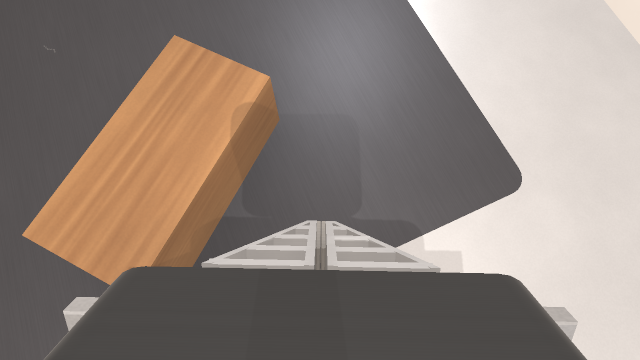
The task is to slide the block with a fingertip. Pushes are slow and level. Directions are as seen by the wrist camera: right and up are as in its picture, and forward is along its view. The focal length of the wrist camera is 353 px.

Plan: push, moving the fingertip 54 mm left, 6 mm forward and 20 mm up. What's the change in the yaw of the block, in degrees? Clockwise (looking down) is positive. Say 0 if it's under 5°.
17

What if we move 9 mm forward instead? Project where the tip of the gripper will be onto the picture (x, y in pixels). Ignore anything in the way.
(320, 233)

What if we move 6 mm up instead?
(320, 219)

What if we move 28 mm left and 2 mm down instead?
(244, 243)

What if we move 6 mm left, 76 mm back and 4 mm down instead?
(280, 345)
